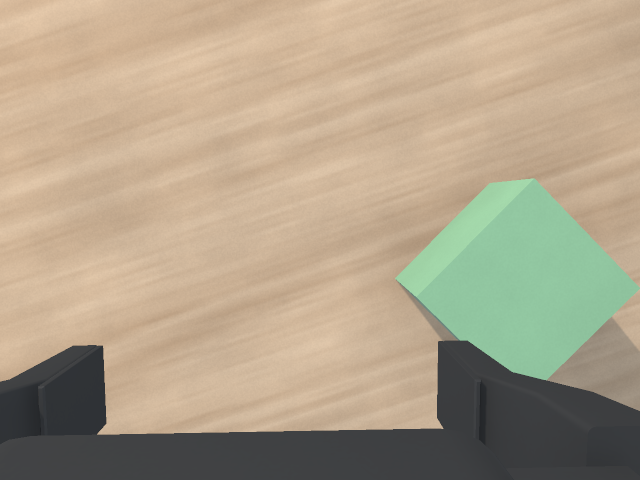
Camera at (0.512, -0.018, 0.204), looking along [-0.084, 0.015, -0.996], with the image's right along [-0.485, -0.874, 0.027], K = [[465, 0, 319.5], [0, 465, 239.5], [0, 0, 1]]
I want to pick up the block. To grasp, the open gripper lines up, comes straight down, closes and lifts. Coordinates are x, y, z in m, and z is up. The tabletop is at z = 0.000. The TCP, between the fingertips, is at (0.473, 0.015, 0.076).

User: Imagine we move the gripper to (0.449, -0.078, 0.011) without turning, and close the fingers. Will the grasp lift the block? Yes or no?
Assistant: Yes

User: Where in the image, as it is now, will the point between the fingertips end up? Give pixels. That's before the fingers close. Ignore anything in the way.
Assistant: (503, 263)

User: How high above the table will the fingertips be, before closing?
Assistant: 0.011 m

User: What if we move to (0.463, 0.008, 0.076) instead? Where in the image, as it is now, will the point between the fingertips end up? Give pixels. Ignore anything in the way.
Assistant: (310, 397)
